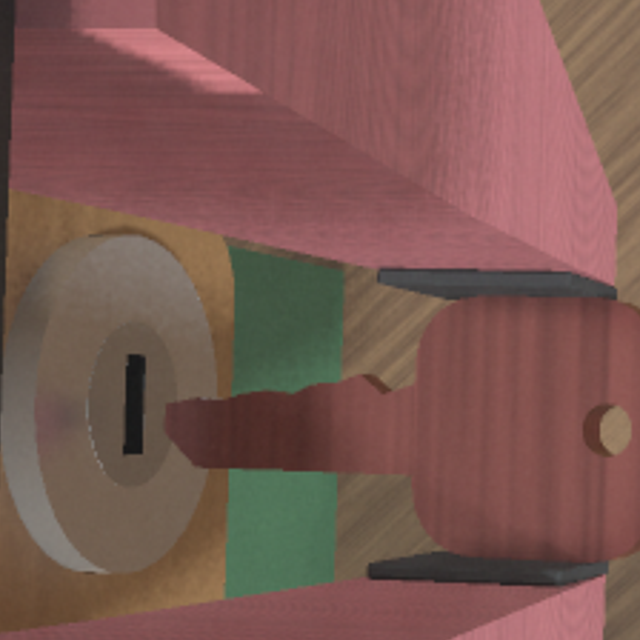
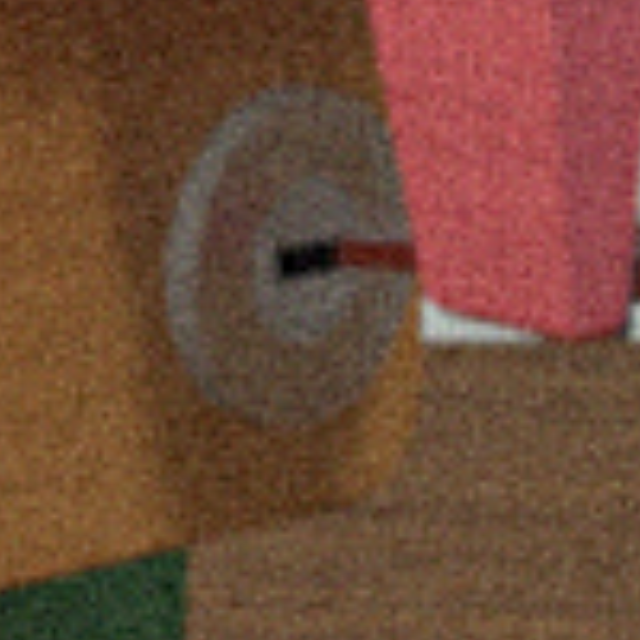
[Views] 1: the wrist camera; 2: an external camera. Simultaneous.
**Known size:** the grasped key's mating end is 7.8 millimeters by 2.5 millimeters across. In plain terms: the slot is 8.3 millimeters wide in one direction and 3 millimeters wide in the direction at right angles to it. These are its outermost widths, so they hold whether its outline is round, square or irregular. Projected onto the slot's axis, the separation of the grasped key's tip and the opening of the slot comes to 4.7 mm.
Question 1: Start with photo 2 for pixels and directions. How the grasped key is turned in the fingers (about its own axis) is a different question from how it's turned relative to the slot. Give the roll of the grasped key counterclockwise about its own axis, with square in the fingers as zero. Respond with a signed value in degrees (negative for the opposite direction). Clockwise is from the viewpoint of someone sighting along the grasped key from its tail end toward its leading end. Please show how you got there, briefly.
Across its leading end, its midline runs from (343, 231) to (345, 261)
Square in the fingers, that would run from (343, 231) to (345, 261)
So it's rolled about 0°
So: 0

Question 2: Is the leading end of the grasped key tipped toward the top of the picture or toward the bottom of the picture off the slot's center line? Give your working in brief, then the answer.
Leading end at (344, 246)
10 mm back along its center line: (440, 250)
If it were straight, that would be at (440, 261)
The difference has a component of 11.0 px toward the top of the picture
At about 12.43 px/mm, that's 11.0 / 12.43 = 0.9 mm
Its tail end leans asin(0.9 / 10) = 5° that way, so its leading end points toward the bottom of the picture
So: Down

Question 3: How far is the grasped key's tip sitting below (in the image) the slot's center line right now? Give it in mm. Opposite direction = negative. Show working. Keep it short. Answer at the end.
Leading end at (344, 246), slot at (308, 259)
Gap along the axis ≈ 4.7 mm
Pushed straight in, it lands at (300, 238)
Its miss has a component of 19.1 px toward the top of the picture
Scale that way ≈ 12.18 px/mm
Offset = 19.1 / 12.18 = 1.6 mm
So: -1.6

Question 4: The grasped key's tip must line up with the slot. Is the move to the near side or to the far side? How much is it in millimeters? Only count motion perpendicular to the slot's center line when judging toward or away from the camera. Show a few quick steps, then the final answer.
Photo 2: leading end at (344, 246), slot at (308, 259)
Photo 1: leading end at (174, 418), slot at (134, 404)
Let g be the gap along the axis, d the offset away from photo 2's camera, and s the offset downward in photo 2
s ≈ -1.6 mm
In photo 2 it looks 2.7 mm out along the axis: 0.77 g + 0.63 d = 2.7
In photo 1 it looks 1.0 mm across the axis (down is positive): -0.97 d + 0.24 s = 1.0
Solving: g = 4.7 mm, d = -1.4 mm
So: 1.4 mm to the far side
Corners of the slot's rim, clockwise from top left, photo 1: (126, 353), (145, 355), (142, 454), (122, 455)
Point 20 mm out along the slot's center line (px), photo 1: (360, 411)
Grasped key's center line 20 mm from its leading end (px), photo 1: (395, 424)
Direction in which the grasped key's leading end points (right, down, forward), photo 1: [-0.96, -0.02, 0.27]
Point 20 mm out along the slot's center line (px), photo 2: (500, 291)
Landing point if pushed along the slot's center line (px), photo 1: (121, 416)
